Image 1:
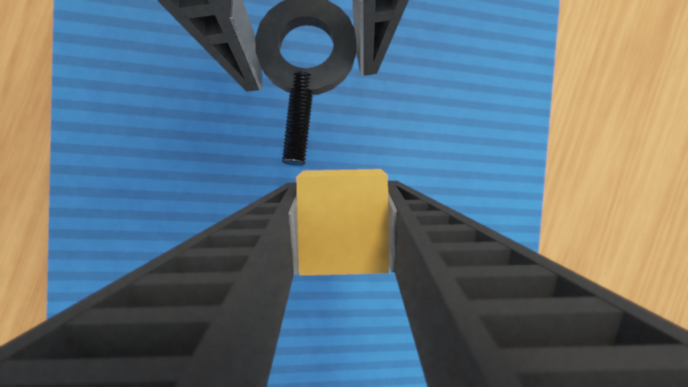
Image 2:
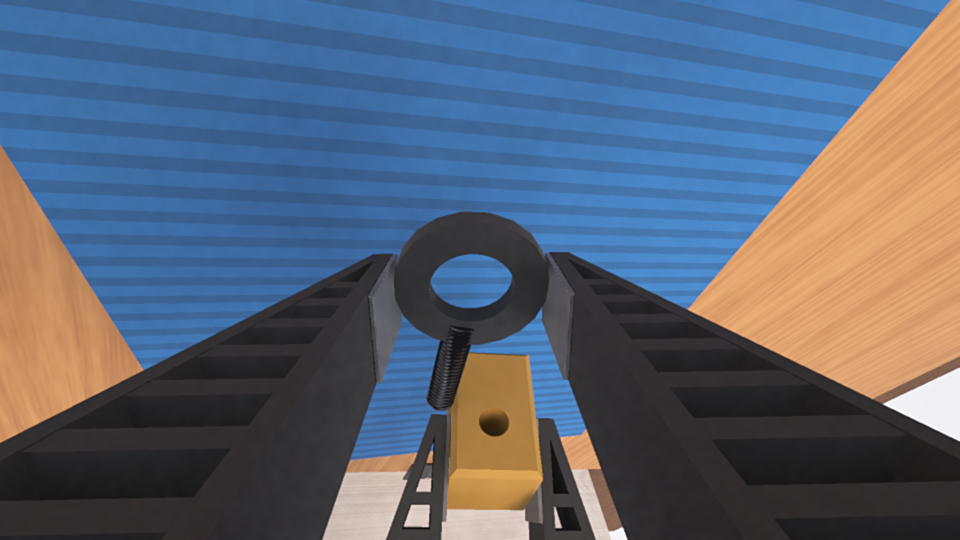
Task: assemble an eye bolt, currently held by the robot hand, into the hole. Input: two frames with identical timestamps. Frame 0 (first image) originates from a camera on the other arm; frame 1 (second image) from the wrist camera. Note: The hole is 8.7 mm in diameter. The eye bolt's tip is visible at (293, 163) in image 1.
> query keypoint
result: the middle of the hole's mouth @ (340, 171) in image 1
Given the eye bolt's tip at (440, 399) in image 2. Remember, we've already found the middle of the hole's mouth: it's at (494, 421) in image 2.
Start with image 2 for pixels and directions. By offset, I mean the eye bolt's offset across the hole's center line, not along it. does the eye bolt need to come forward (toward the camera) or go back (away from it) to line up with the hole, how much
forward, 1.3 mm
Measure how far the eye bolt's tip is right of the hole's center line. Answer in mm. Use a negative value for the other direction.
-16.1
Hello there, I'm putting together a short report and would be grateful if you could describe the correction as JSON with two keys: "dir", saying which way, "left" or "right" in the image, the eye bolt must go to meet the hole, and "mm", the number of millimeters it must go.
{"dir": "right", "mm": 16.1}
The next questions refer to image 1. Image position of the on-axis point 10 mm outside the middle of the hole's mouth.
(340, 139)
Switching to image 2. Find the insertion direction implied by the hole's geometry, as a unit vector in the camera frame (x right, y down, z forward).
[-0.12, 0.69, 0.71]
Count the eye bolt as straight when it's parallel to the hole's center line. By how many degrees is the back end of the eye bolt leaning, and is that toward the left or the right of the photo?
4°, toward the right.
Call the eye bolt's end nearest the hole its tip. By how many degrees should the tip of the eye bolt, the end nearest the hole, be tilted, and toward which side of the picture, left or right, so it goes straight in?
4° to the right
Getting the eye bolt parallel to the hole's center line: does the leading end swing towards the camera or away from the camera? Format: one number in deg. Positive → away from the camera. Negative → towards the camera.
11
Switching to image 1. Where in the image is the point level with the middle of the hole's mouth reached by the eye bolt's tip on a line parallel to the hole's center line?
(293, 172)
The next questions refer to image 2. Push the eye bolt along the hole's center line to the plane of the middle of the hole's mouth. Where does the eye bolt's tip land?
(439, 404)
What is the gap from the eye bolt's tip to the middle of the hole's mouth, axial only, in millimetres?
3.0 mm
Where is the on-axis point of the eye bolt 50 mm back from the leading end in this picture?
(479, 253)
